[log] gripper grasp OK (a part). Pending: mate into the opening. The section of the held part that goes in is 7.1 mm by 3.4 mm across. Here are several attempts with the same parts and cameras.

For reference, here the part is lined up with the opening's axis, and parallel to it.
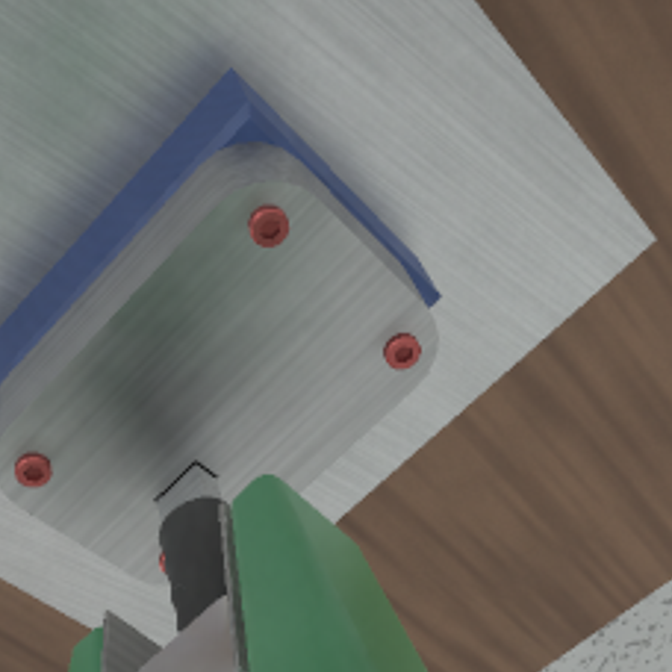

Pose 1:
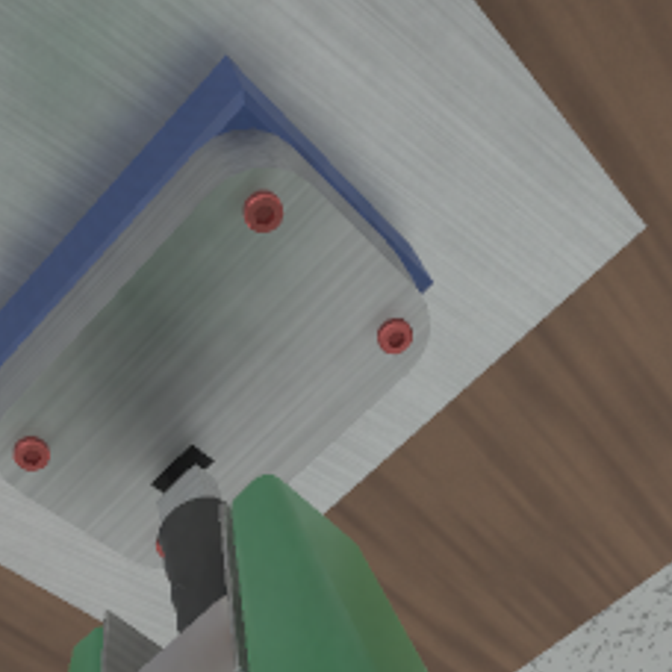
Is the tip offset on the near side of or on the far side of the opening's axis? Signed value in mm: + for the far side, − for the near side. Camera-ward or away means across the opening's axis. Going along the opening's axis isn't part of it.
+0.1
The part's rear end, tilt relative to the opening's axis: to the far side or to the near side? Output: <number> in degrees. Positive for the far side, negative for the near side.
0

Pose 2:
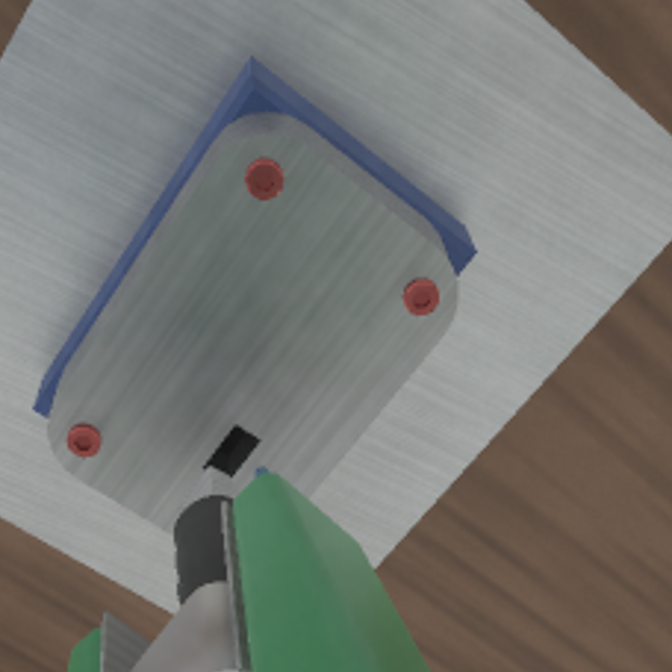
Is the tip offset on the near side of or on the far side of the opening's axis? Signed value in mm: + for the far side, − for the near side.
+1.2
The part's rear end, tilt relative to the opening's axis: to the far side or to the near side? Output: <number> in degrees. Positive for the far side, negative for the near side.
+4

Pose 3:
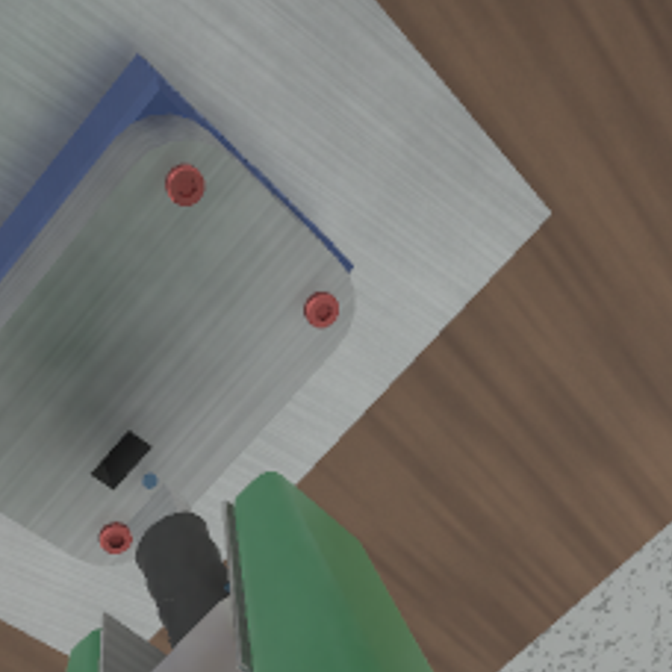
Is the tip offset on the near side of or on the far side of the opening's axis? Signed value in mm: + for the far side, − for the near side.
+4.2
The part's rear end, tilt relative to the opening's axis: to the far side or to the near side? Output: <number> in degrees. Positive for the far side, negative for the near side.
+3

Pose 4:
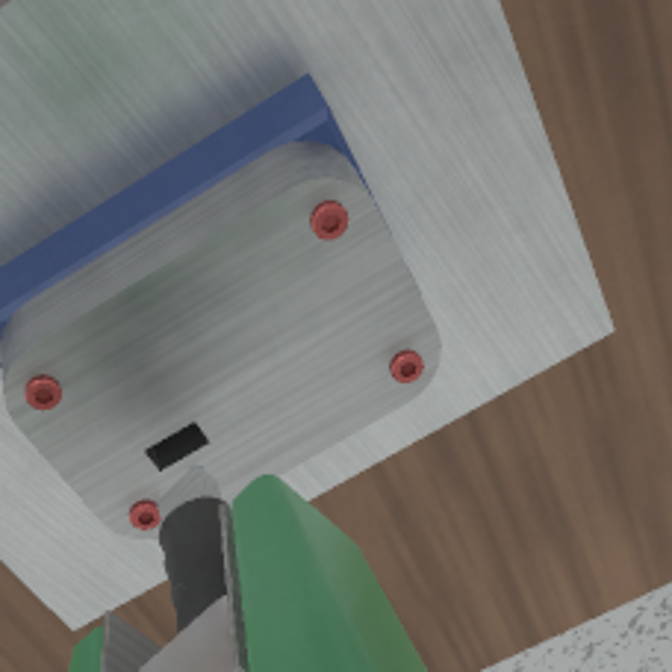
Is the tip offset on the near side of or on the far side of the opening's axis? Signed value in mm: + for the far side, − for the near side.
+0.1
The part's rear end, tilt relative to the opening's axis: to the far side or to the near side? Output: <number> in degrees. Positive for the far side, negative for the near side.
-1

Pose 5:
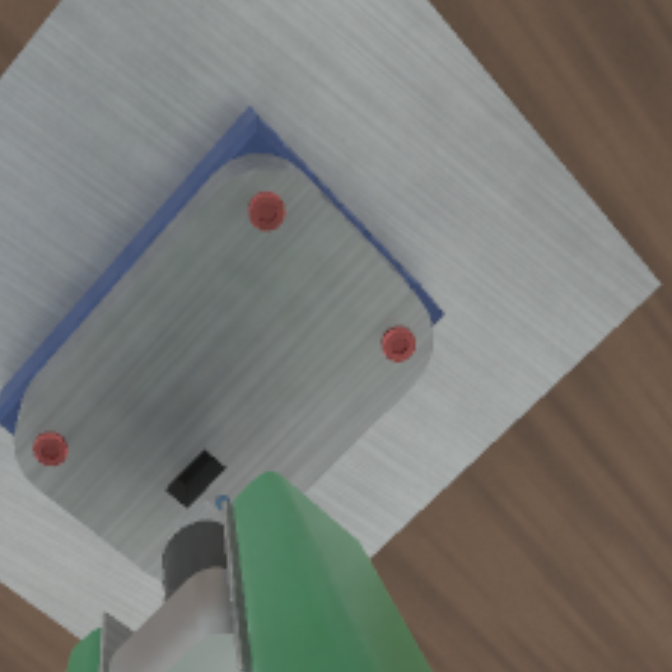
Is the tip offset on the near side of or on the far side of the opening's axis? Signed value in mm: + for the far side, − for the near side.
+3.4
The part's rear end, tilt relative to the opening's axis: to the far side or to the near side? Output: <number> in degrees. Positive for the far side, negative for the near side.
0

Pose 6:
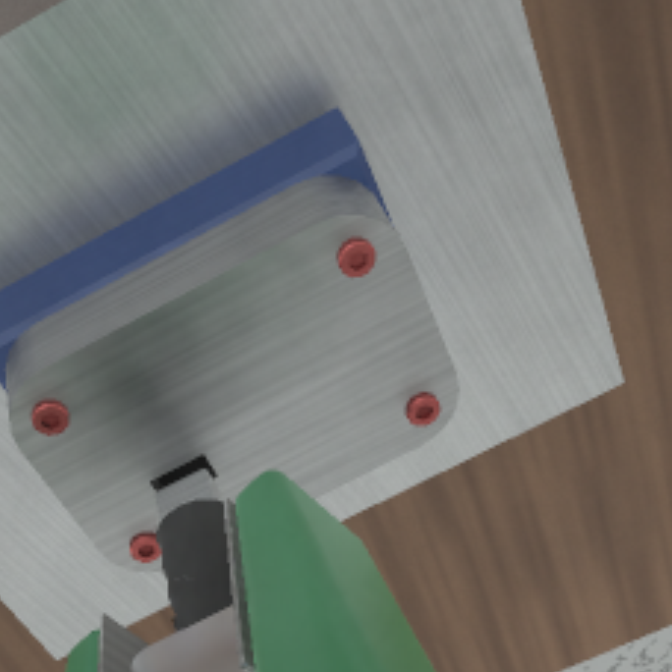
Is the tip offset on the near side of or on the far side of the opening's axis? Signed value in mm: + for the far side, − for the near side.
0.0
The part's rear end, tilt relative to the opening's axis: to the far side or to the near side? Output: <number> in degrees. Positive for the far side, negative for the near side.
0

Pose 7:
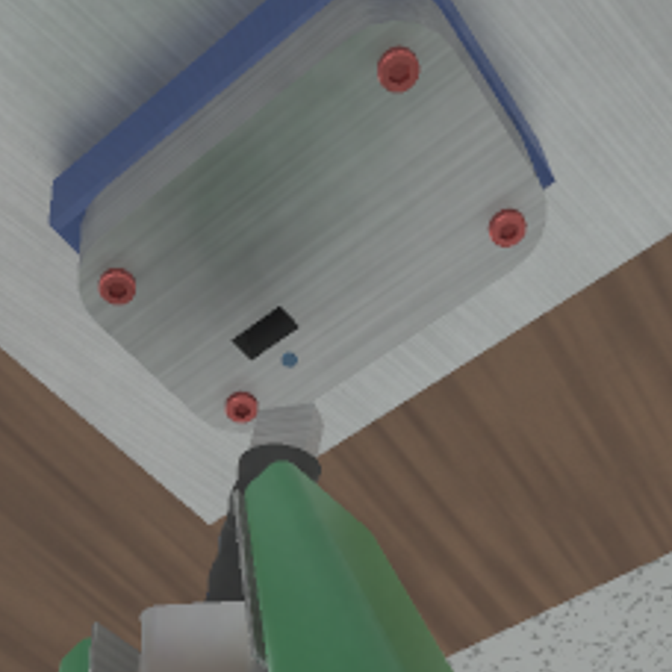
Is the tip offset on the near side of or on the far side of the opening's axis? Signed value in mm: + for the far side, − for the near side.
+3.2
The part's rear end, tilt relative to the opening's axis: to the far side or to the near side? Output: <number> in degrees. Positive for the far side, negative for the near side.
+9
